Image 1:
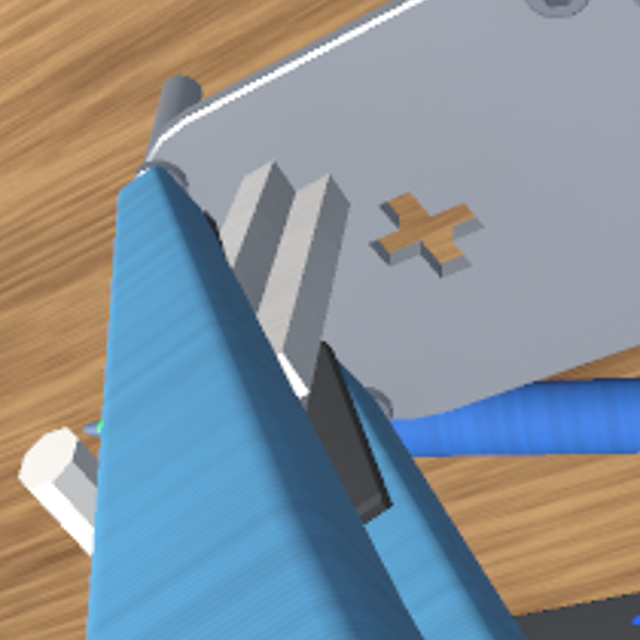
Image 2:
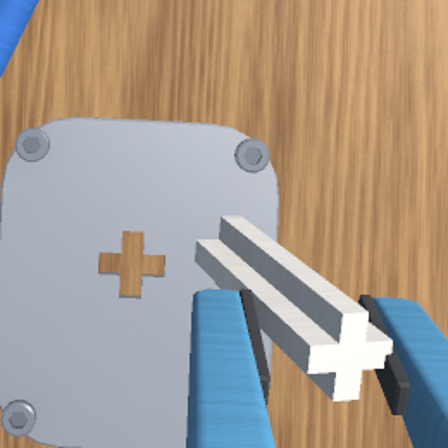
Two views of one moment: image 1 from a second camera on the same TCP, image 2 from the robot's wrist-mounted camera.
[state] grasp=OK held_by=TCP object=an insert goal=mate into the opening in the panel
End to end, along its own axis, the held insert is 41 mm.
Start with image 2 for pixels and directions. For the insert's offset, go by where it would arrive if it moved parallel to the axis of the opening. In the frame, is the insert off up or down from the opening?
up
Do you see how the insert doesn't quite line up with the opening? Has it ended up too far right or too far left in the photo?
It's ended up too far right.
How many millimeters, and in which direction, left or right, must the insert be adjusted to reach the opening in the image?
16.6 mm, left
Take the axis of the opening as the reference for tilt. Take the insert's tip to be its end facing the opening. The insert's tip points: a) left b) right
a
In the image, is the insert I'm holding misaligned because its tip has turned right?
No
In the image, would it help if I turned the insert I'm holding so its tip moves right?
Yes
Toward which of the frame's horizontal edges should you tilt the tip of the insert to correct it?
Toward the bottom edge
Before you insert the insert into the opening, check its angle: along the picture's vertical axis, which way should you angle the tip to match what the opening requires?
Down
